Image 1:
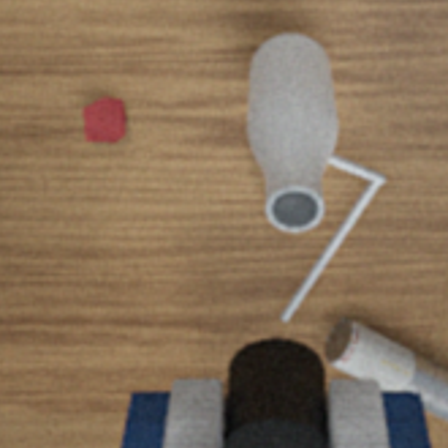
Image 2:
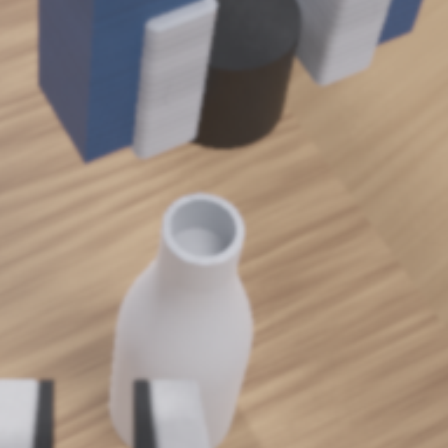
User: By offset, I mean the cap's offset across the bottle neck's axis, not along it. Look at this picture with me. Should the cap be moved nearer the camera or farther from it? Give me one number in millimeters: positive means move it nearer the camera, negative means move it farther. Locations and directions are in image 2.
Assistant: -5.4 mm
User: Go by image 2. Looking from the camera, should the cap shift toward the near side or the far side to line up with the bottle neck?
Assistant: Far side
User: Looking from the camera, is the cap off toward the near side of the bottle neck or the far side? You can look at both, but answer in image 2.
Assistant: Near side
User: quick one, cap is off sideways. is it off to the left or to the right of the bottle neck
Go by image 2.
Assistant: to the left
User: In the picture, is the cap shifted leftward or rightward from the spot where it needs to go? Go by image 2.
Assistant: It's shifted leftward.
